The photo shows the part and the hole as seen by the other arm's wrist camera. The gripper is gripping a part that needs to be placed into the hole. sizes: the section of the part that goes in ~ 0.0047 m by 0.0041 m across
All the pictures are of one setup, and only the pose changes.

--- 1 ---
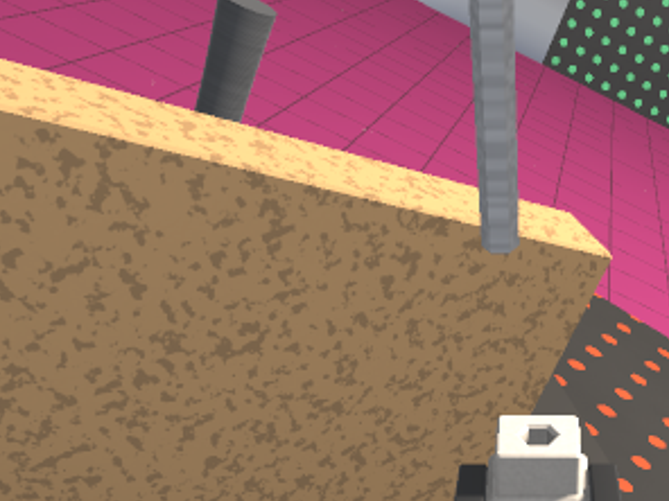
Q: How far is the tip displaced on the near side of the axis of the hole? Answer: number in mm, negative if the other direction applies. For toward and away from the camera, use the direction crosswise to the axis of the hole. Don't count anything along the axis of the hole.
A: 1

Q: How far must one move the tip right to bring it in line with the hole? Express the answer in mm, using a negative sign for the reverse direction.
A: 5

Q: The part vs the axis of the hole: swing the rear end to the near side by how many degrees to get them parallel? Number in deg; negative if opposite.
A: -5

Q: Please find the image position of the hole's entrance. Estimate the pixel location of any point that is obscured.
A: (537, 434)

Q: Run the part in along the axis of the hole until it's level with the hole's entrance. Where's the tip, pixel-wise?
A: (504, 436)

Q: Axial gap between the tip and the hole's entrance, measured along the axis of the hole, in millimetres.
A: 28 mm

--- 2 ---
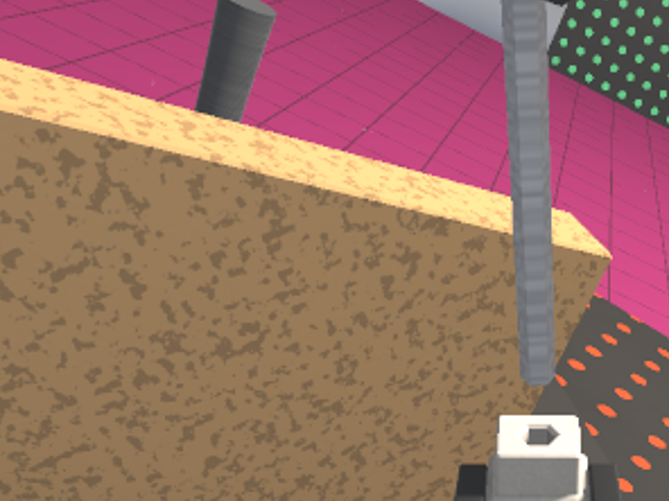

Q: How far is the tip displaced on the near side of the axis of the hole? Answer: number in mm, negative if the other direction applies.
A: 1

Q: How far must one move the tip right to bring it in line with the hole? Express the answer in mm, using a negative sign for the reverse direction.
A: 0

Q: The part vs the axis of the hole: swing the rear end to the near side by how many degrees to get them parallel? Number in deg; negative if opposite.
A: -3

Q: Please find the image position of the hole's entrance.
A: (537, 434)

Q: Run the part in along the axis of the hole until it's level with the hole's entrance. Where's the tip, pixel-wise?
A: (538, 439)

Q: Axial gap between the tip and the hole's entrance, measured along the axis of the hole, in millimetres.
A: 10 mm
